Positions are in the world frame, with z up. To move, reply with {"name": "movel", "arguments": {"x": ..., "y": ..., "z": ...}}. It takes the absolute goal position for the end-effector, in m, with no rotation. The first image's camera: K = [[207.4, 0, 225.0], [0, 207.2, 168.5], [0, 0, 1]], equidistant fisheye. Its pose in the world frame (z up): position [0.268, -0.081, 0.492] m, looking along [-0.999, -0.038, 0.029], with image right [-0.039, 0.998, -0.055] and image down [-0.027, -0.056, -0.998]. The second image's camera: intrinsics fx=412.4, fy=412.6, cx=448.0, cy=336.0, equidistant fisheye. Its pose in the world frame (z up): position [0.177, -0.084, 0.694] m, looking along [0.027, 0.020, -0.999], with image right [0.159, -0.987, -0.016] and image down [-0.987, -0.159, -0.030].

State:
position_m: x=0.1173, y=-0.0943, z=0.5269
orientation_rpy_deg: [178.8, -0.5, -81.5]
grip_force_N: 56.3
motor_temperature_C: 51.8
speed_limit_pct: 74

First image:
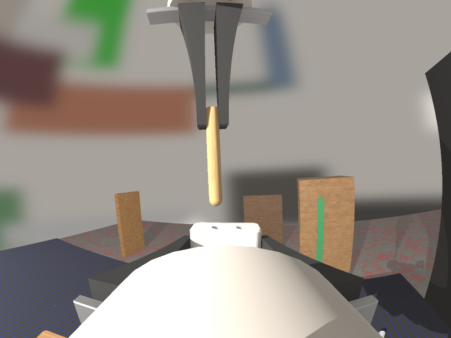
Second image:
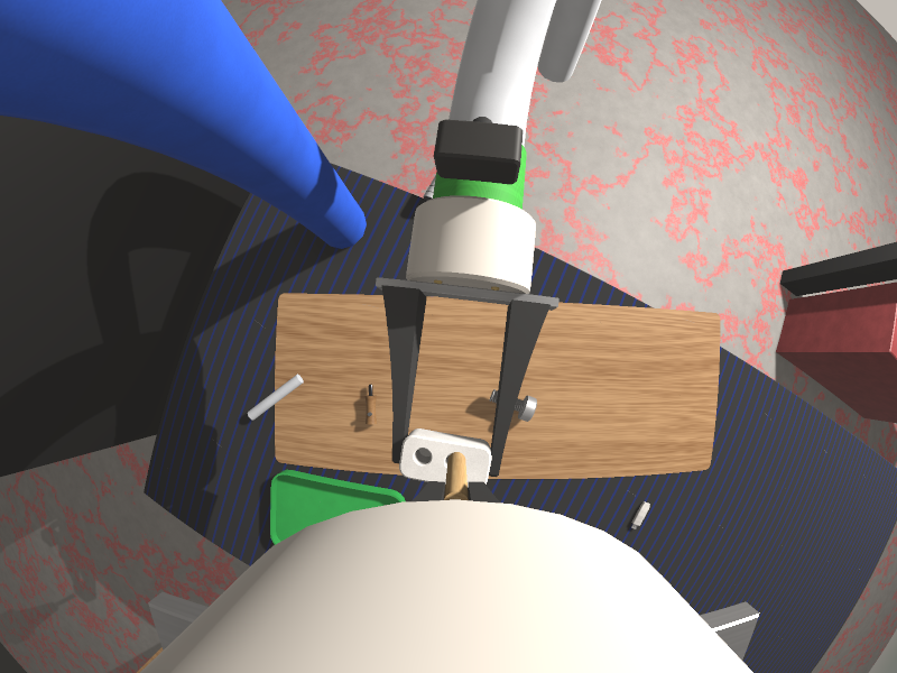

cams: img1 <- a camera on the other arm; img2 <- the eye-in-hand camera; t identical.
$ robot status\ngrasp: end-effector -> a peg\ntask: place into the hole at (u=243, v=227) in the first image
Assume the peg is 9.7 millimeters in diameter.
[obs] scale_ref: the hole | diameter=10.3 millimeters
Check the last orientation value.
[178.8, -0.5, -81.5]
